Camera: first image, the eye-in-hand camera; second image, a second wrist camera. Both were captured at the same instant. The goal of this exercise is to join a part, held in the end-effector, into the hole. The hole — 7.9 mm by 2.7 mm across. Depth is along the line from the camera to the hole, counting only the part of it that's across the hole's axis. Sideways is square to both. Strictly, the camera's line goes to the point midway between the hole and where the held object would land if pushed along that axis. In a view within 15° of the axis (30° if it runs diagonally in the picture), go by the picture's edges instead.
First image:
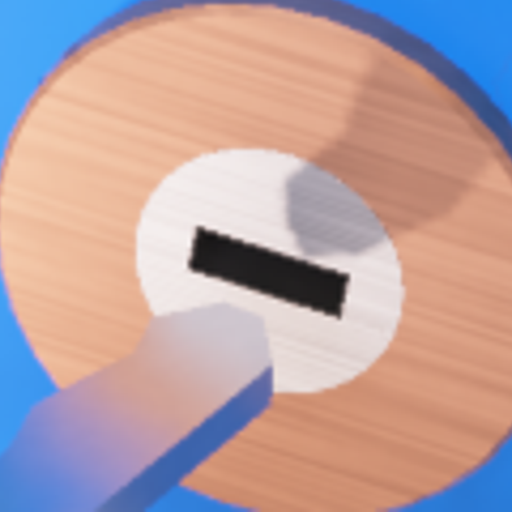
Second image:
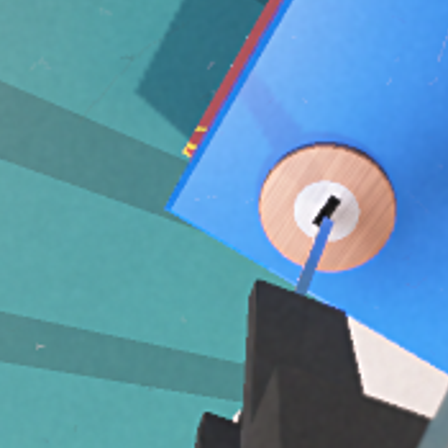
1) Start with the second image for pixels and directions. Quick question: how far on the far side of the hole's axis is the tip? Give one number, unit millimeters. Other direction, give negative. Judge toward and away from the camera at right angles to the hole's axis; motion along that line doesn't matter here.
+0.2

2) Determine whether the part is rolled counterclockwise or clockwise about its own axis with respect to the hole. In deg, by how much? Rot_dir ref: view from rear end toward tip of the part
10° counterclockwise

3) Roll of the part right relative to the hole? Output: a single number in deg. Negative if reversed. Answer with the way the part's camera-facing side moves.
-10

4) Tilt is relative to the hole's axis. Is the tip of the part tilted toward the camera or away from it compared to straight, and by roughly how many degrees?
Toward the camera, 16°

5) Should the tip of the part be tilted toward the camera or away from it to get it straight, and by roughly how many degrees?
Away from the camera, 16°

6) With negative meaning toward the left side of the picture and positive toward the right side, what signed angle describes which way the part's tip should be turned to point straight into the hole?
-6°

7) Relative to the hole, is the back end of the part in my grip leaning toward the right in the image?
No
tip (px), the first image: (242, 329)
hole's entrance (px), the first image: (268, 271)
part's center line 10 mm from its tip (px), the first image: (116, 430)
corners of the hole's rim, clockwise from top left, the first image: (196, 223), (351, 274), (341, 319), (186, 269)
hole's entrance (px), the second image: (326, 211)
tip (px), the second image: (327, 221)
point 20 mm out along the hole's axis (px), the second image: (315, 258)
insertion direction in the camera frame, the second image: [0.15, -0.56, 0.81]
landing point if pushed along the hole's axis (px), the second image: (329, 213)
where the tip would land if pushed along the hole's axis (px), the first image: (266, 283)
